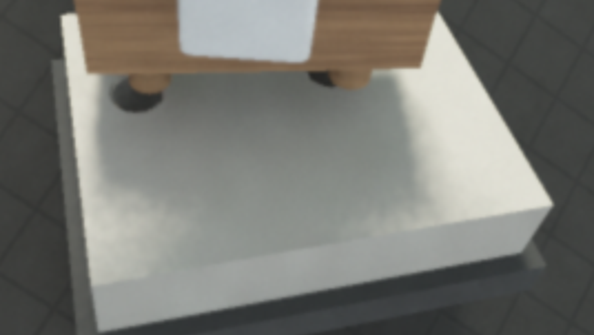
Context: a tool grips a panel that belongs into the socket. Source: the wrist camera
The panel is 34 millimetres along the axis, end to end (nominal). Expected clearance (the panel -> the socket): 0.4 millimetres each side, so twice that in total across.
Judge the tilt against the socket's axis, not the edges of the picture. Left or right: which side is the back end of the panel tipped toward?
Left
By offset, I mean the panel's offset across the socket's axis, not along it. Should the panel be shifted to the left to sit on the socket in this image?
Yes
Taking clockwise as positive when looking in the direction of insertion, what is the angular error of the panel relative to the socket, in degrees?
10°
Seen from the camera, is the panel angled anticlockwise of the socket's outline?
No
